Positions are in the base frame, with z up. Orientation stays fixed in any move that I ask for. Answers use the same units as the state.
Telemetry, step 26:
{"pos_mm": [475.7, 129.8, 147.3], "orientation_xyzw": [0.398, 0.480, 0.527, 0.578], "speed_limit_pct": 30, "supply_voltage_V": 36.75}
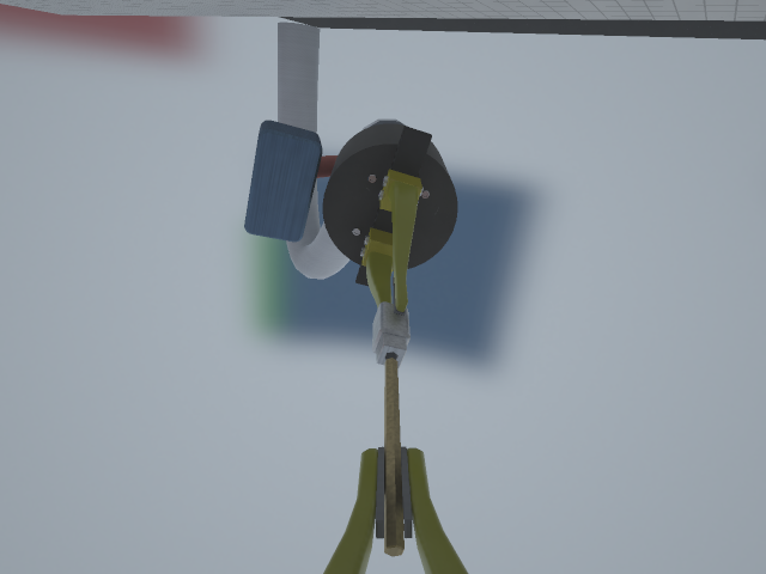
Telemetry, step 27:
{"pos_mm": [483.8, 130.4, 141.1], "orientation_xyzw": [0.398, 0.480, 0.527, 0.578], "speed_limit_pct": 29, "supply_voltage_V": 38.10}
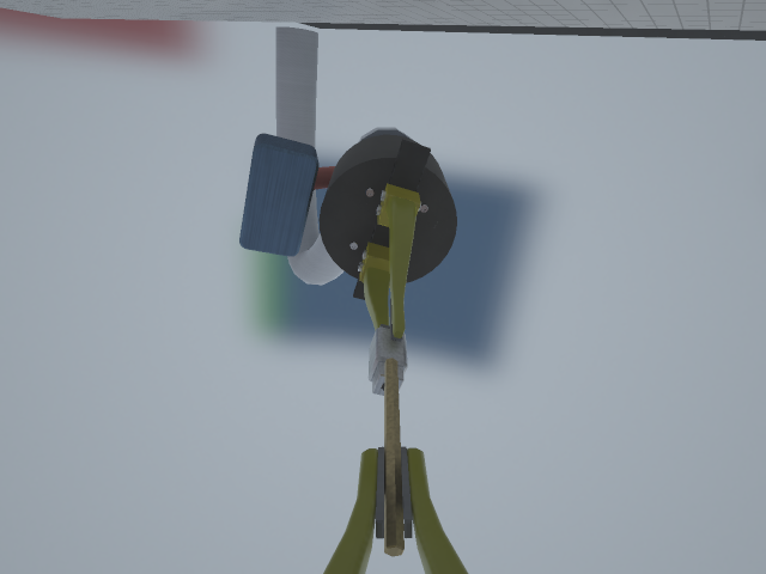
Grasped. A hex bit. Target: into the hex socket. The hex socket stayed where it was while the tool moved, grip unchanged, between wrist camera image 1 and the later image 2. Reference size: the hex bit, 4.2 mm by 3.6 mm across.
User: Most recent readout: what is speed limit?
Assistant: 29%

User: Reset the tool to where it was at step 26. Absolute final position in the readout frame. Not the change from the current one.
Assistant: [475.7, 129.8, 147.3]
